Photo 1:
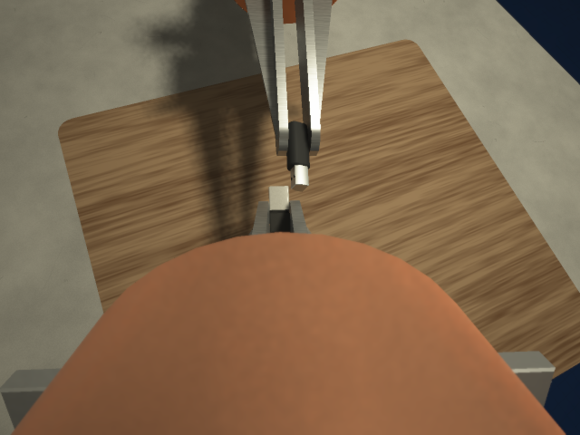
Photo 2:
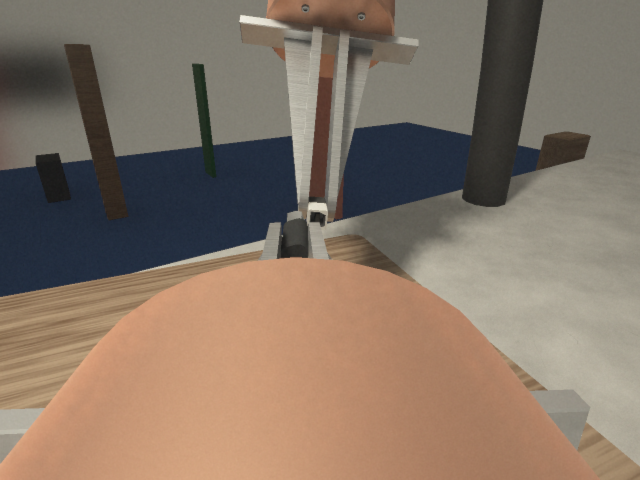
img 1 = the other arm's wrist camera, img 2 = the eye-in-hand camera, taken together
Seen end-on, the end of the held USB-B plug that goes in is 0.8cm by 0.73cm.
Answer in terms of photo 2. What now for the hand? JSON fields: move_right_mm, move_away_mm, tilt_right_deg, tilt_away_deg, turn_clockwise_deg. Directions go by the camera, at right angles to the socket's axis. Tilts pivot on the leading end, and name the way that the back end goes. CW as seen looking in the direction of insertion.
{"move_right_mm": 11.1, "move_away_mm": 2.5, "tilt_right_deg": 2, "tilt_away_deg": -5, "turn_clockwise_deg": 22}
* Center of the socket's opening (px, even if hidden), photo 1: (278, 190)
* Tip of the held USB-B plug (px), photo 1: (299, 187)
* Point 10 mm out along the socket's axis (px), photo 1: (277, 173)
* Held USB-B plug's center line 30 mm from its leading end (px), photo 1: (297, 141)
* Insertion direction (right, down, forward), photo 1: [0.05, 0.95, -0.30]
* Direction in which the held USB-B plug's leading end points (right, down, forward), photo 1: [0.03, 0.92, -0.39]
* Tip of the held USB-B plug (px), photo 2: (296, 217)
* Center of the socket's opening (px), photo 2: (317, 220)
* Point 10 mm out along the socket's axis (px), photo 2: (318, 226)
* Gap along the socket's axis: 0.6 mm
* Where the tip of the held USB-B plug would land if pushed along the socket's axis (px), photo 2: (296, 217)
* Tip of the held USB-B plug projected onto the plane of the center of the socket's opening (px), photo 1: (299, 189)

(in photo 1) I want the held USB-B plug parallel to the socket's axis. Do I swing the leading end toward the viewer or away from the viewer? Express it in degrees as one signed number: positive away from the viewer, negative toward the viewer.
5.4

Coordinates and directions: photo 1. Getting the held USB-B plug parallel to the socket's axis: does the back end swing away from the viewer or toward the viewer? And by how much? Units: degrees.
Toward, 5.4 deg
